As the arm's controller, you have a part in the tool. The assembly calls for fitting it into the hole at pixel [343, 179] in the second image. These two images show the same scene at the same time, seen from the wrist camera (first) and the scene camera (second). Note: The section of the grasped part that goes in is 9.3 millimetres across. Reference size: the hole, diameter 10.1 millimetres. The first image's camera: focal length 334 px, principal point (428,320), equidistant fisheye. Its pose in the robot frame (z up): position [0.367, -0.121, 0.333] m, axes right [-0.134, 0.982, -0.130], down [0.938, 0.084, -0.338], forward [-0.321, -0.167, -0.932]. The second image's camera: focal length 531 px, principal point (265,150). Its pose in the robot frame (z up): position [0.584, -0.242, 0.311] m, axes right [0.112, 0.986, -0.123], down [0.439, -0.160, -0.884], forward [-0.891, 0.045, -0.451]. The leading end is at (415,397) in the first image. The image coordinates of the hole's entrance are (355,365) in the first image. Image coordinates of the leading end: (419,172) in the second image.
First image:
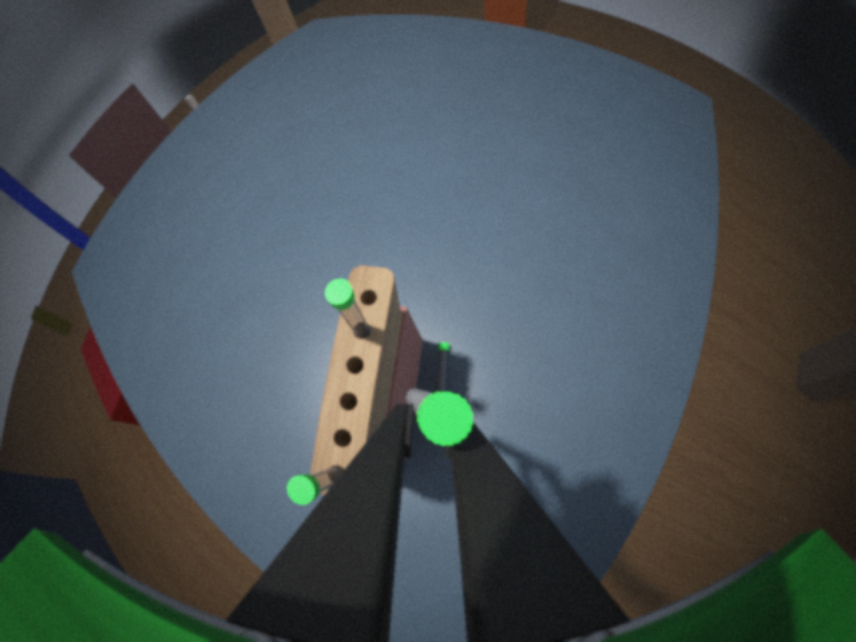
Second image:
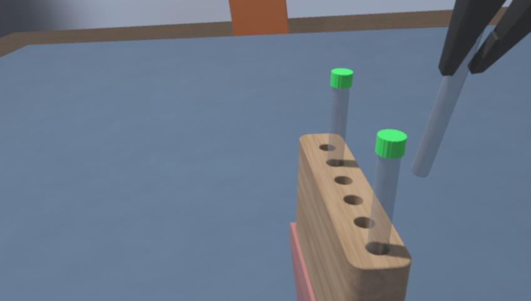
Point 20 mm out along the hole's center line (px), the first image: (346,357)
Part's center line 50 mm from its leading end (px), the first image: (424,404)
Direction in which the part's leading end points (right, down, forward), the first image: [-0.11, 0.18, 0.98]
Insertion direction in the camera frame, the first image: [0.00, 0.32, 0.95]
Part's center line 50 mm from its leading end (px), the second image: (451,87)
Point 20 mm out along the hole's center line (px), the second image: (346,146)
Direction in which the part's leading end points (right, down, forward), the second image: [-0.15, 0.83, 0.54]
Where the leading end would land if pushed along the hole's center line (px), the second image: (416,189)
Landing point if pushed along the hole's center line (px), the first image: (415,399)
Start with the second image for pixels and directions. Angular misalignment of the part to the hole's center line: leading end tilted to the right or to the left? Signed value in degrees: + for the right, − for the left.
-9
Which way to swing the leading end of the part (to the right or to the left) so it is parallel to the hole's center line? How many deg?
Right, 9°
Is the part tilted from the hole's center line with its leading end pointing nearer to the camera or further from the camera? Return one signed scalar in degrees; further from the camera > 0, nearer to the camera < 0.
5
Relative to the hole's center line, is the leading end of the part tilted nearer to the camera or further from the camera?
Further
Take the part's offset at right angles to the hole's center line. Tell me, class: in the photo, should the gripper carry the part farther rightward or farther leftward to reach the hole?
It should carry it farther leftward.
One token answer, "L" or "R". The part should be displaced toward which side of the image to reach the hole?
L
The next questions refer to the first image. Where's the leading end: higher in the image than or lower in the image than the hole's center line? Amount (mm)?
Lower, 18 mm
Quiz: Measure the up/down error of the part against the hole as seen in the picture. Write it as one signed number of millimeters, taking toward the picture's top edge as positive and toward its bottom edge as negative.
-18 mm
